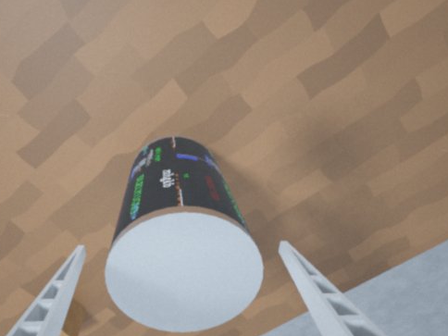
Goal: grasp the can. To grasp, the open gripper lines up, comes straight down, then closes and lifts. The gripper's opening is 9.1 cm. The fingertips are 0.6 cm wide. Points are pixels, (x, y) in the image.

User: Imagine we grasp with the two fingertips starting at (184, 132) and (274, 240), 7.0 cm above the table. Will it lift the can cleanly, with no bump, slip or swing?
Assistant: No
